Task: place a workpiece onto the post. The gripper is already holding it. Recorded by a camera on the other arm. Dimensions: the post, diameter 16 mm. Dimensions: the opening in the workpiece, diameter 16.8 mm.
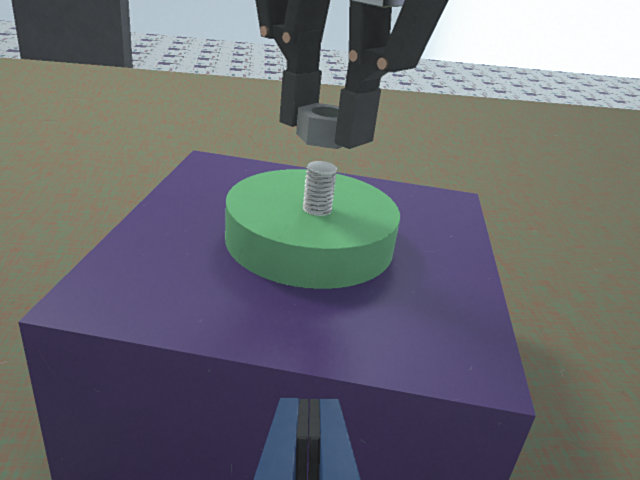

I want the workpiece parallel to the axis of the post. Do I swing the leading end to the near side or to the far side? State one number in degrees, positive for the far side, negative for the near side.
0

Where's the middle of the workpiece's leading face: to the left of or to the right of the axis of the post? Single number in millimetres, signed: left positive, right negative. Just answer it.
0.0

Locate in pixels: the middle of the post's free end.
(322, 166)

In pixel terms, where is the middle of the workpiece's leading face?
(325, 138)

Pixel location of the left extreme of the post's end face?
(308, 164)

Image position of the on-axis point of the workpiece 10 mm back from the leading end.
(327, 119)

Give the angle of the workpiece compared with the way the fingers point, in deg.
0°

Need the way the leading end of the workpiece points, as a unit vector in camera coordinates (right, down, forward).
[-0.10, 0.86, 0.49]

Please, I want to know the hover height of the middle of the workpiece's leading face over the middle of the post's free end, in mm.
14.9 mm

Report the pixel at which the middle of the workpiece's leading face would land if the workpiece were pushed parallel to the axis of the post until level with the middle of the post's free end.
(322, 166)

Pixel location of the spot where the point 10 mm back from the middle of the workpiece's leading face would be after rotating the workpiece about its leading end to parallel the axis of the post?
(327, 119)
